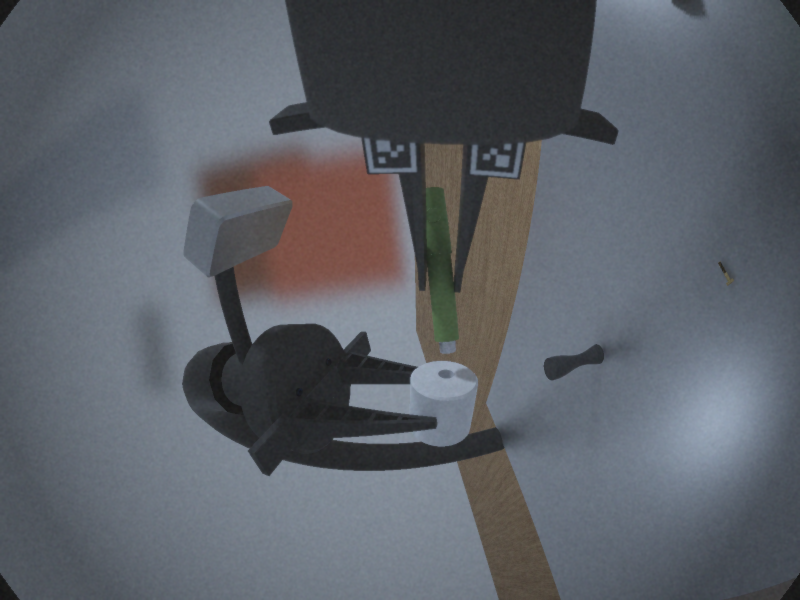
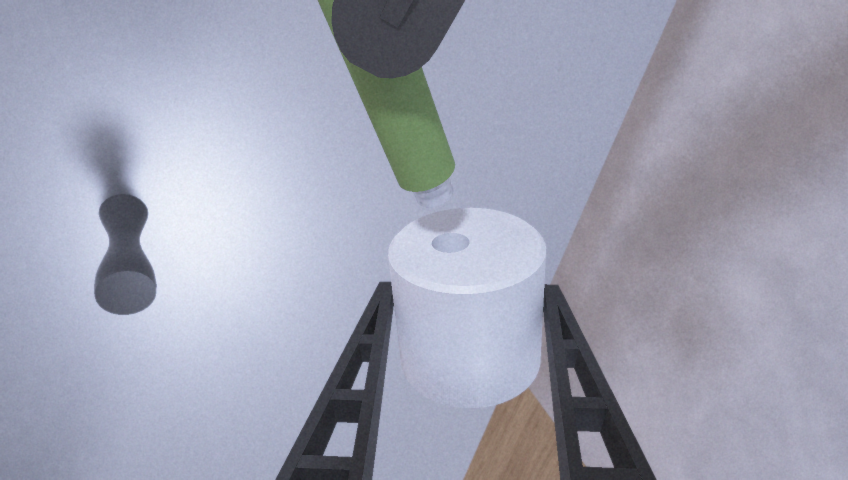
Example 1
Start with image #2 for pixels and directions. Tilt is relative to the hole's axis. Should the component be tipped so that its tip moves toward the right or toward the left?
Its tip should move toward the left.
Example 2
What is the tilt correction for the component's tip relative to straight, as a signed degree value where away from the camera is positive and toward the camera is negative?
-11°
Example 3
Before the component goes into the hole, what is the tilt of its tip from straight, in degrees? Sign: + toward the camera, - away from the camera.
-11°
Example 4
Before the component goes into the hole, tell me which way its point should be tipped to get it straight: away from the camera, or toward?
Toward
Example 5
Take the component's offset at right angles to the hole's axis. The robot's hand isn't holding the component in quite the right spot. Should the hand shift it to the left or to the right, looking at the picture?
It should shift it to the right.
